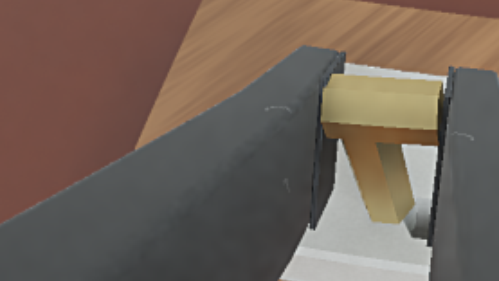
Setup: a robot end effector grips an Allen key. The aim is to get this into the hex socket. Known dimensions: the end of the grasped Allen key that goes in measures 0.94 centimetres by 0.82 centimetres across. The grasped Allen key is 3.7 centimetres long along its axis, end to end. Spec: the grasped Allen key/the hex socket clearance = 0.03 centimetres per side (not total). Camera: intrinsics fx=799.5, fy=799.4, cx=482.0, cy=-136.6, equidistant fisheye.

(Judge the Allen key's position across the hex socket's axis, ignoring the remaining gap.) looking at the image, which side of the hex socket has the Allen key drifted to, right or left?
left

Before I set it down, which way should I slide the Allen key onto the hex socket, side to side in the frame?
Right

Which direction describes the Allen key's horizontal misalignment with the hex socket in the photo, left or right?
Left

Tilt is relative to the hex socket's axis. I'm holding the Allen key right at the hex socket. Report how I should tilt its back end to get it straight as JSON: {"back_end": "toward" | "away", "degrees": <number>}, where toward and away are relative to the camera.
{"back_end": "away", "degrees": 7}

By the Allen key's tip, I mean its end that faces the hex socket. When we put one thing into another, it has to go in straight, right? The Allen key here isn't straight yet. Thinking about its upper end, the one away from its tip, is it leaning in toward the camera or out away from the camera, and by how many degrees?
In toward the camera, 7 degrees.

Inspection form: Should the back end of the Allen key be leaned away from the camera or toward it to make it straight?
The back end should be leaned 7° away from the camera.

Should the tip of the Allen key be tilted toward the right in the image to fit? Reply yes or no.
no

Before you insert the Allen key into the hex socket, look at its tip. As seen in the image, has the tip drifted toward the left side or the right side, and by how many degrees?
The right side, 7 degrees

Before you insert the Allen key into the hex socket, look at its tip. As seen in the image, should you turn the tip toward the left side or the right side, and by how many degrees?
The left side, 7 degrees
